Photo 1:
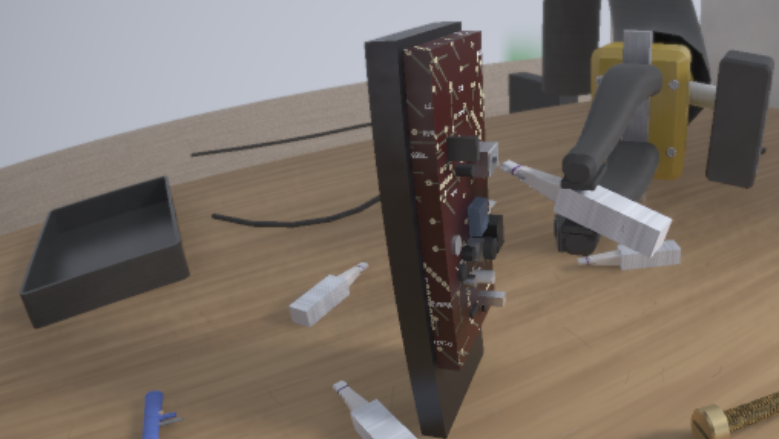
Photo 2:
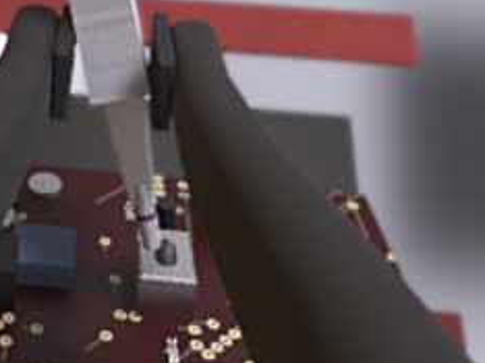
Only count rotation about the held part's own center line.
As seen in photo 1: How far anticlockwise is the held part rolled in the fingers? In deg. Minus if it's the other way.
-3
